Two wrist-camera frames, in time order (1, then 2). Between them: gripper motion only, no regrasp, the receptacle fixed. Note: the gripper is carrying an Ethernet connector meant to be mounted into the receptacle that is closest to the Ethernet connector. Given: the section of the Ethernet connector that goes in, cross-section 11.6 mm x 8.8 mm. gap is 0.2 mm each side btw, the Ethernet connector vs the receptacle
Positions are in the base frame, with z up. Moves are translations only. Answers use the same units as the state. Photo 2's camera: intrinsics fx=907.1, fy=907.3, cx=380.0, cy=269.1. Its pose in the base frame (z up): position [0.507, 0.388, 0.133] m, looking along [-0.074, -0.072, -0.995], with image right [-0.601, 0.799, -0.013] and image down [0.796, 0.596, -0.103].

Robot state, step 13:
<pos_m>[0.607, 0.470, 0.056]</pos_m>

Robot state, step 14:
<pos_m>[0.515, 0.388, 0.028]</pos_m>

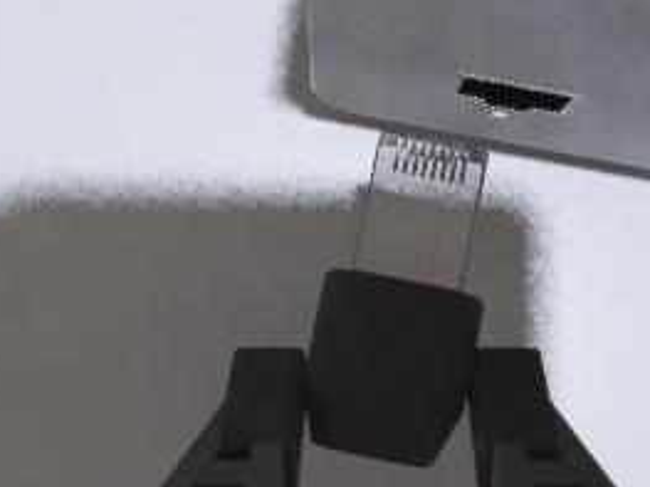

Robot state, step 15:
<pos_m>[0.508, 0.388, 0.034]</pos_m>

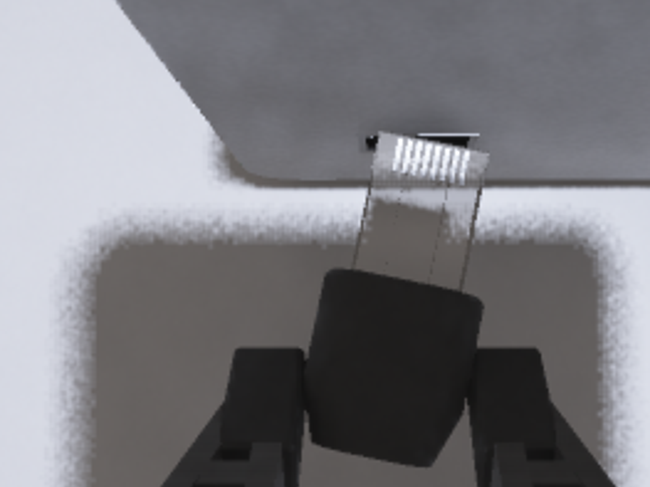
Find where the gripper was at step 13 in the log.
[0.607, 0.470, 0.056]
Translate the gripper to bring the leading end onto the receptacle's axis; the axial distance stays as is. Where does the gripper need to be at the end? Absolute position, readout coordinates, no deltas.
[0.509, 0.387, 0.026]
